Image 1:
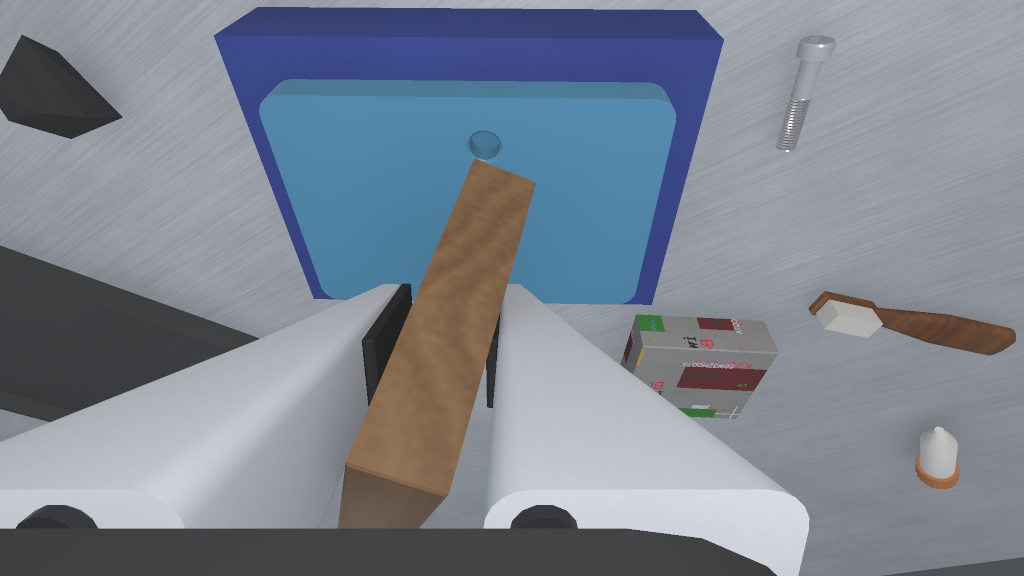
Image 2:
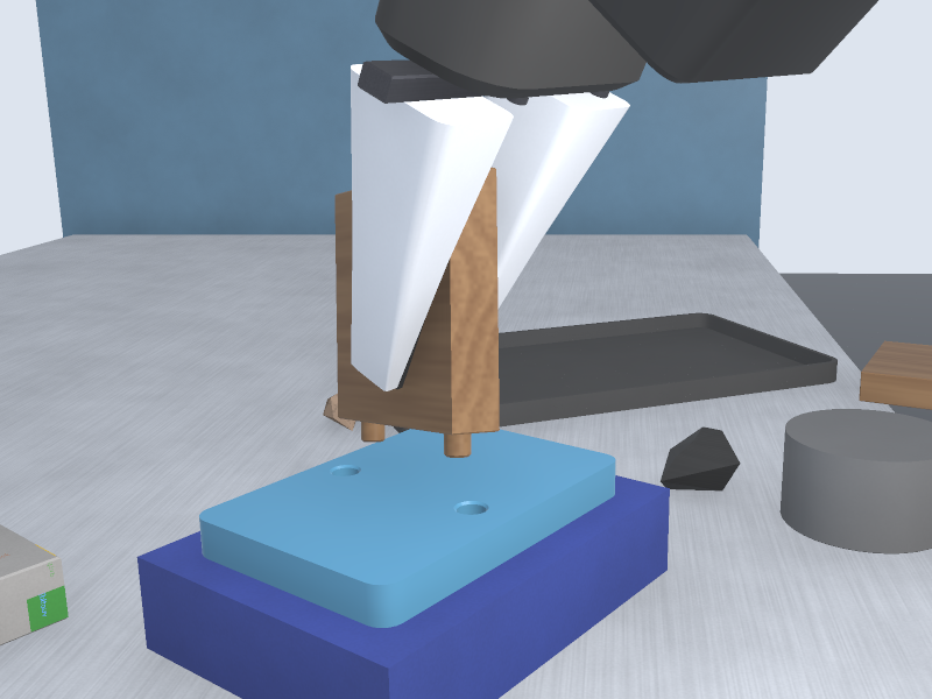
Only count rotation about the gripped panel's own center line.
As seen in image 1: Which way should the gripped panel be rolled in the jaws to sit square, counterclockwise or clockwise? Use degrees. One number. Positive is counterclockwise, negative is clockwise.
18
